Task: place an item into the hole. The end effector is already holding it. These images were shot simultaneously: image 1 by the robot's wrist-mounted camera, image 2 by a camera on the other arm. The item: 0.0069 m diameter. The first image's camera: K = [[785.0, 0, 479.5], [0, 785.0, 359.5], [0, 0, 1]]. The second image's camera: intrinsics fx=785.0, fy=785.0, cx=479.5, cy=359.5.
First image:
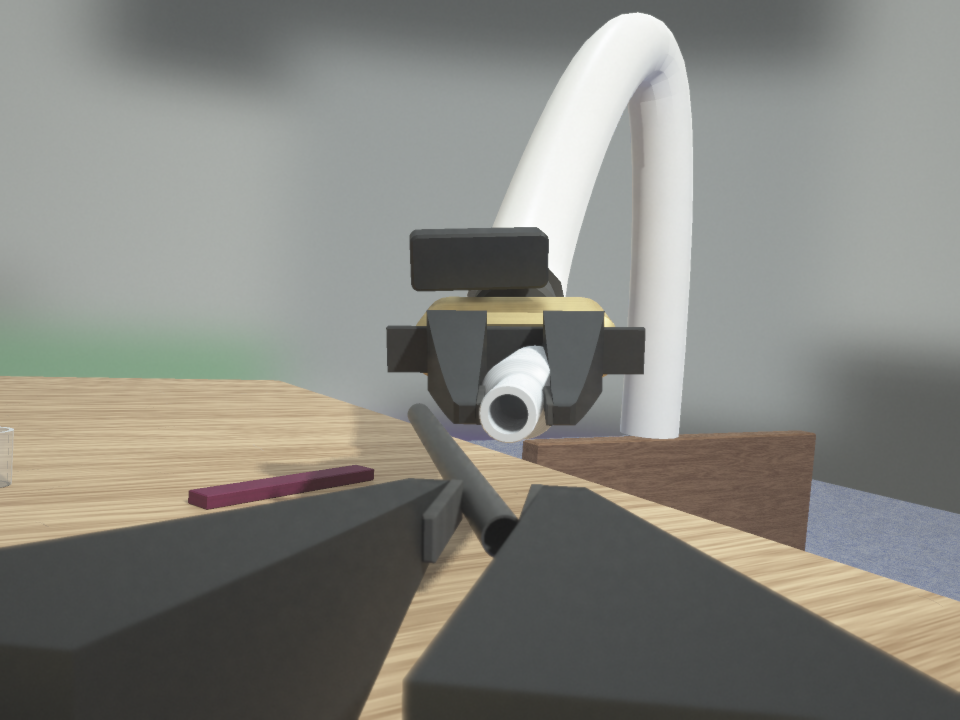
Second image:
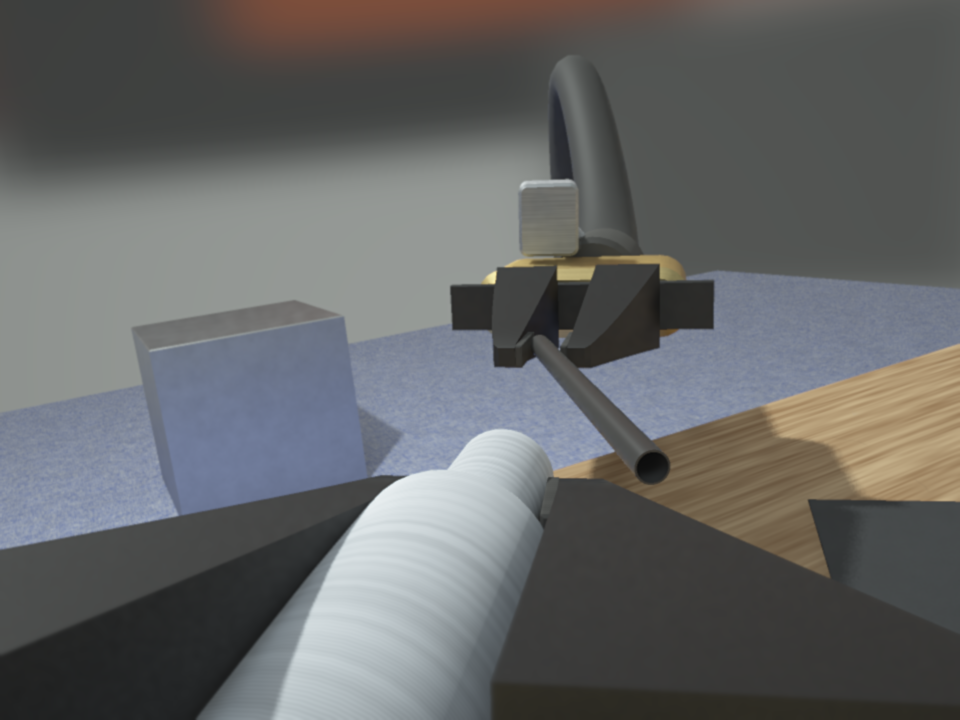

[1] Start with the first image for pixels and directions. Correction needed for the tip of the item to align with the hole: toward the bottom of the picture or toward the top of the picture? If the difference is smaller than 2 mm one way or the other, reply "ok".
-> ok

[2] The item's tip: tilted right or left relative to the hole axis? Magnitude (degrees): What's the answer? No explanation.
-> left, 19 degrees

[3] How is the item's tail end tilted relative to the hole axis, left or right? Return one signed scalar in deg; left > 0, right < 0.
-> -19

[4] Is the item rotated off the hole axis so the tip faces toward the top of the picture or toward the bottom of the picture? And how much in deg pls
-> 0 degrees

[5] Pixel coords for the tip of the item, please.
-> (418, 414)

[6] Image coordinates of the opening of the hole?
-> (508, 414)

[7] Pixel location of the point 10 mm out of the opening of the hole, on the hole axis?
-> (504, 419)

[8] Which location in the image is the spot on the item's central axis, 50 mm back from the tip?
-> (440, 446)

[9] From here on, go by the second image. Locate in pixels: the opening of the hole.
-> (505, 475)

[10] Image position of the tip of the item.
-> (652, 467)

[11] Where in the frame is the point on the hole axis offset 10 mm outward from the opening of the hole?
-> (515, 457)

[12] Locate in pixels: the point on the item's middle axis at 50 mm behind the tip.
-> (589, 399)

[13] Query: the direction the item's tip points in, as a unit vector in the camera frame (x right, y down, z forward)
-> [0.10, 0.20, -0.97]

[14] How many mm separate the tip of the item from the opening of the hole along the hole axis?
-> 7.5 mm

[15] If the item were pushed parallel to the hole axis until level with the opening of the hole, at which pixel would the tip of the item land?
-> (651, 482)

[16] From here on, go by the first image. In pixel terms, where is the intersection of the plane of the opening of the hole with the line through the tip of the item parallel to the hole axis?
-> (424, 411)

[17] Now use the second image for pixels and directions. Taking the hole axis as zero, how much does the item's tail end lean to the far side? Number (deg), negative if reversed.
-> 6

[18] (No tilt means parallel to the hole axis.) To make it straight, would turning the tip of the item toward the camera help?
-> No

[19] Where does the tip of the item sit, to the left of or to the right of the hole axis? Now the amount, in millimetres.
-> right, 25.2 mm

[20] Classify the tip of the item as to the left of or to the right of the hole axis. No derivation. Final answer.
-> right
